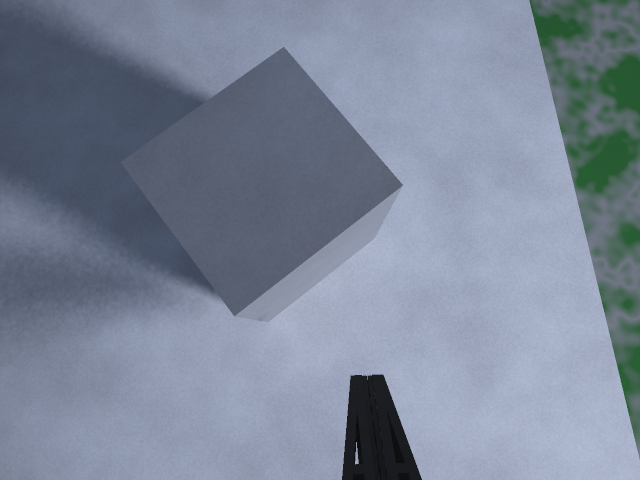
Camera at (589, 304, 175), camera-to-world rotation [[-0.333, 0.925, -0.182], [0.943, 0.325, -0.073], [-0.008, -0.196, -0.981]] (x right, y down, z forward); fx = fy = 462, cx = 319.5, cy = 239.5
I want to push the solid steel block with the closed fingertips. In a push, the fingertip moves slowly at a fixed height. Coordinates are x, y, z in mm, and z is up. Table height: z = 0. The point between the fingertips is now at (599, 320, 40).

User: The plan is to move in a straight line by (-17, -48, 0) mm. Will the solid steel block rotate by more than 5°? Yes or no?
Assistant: Yes

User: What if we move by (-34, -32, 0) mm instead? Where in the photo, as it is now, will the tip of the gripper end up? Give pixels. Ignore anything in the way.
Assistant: (301, 240)

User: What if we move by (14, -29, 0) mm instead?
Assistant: (253, 401)
